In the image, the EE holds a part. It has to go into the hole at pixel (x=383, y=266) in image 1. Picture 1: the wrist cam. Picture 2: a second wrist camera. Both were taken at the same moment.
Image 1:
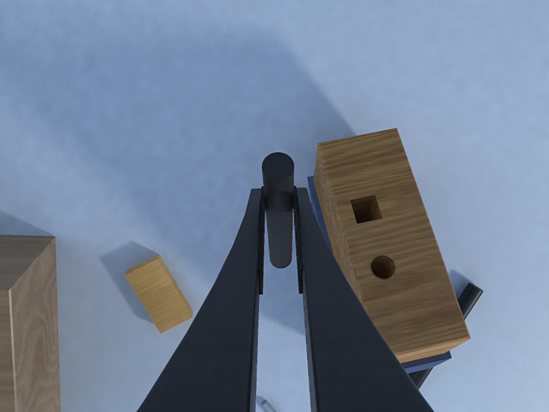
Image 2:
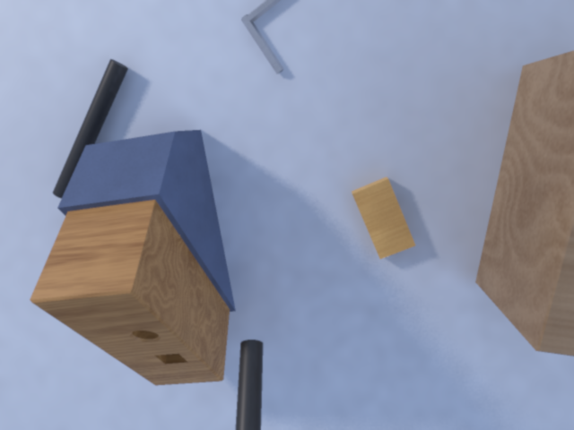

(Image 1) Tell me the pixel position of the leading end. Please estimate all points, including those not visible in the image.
(280, 257)
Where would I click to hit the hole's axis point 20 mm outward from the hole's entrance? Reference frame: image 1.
(392, 249)
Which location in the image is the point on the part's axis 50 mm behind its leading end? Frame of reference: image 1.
(279, 205)
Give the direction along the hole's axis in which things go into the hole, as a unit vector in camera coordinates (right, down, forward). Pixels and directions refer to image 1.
[0.02, 0.39, 0.92]
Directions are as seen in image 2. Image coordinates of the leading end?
(251, 343)
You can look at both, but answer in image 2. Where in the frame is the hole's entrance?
(145, 336)
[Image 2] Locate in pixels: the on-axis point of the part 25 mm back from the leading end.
(248, 415)
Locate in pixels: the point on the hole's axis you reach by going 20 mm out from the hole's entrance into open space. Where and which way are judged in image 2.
(132, 392)
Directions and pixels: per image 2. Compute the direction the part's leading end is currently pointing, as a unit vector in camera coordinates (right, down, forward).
[-0.01, -0.79, 0.61]
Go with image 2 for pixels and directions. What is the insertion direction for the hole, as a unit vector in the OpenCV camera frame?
[-0.01, -0.78, 0.63]
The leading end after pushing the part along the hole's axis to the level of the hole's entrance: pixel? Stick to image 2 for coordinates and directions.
(252, 340)
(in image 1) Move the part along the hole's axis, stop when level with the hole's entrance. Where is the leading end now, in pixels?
(280, 259)
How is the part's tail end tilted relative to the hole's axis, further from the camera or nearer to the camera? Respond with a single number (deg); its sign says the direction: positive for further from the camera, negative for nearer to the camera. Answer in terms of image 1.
+1
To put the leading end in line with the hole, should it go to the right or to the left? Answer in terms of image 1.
Right
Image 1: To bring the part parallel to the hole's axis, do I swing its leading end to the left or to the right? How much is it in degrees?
Left, 1°
